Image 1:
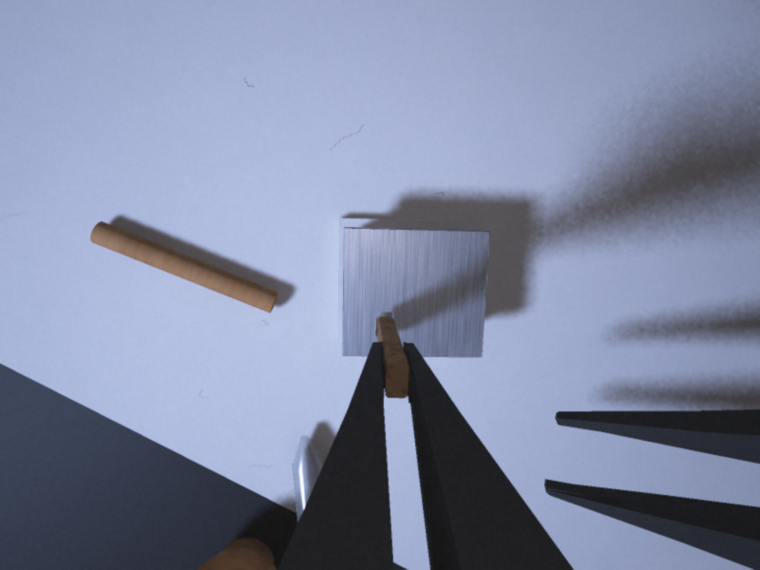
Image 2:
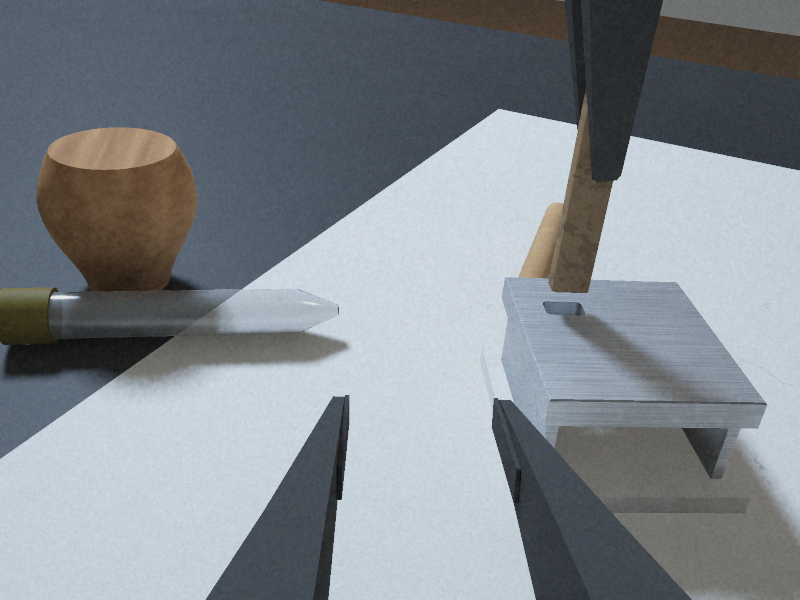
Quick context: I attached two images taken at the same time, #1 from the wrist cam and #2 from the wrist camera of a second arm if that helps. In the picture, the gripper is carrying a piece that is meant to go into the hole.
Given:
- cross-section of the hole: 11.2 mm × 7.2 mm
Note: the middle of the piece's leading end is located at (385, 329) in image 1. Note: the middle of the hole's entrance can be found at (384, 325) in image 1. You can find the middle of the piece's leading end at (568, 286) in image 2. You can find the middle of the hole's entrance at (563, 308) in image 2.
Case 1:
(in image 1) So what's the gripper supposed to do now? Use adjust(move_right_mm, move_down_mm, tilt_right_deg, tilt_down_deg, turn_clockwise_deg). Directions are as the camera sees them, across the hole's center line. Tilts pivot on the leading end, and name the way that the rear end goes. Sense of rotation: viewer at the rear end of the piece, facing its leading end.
adjust(0.1, 0.0, 0, 0, 0)
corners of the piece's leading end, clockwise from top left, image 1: (377, 316), (393, 317), (393, 342), (377, 341)
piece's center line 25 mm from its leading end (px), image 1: (389, 347)
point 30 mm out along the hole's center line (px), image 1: (389, 346)
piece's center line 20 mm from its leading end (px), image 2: (581, 221)
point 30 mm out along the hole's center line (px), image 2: (584, 210)
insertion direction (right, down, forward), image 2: [-0.07, 0.86, 0.51]
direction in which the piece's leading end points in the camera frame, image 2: [-0.07, 0.86, 0.51]
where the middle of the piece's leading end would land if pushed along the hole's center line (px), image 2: (563, 308)
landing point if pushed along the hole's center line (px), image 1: (384, 325)
